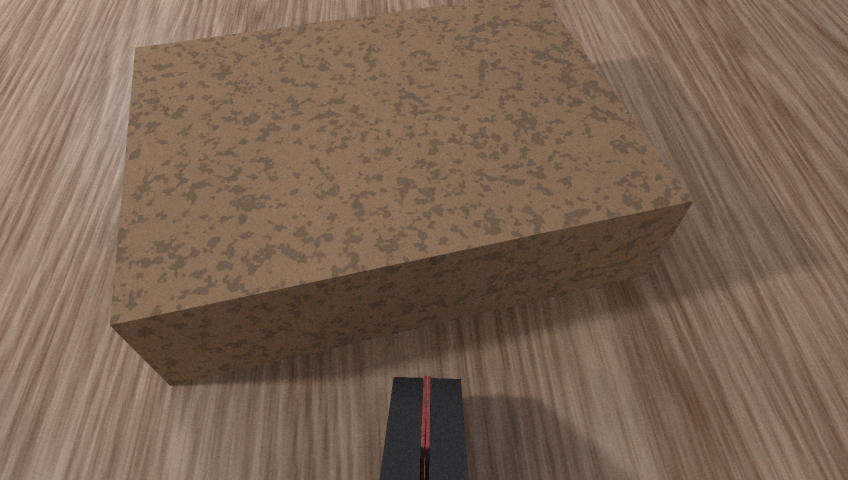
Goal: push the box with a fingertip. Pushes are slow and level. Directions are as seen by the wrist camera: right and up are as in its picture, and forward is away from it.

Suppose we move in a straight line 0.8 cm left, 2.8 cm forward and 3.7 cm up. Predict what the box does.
It slides along with almost no turn.

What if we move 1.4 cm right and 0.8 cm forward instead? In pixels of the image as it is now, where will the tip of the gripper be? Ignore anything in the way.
(478, 394)
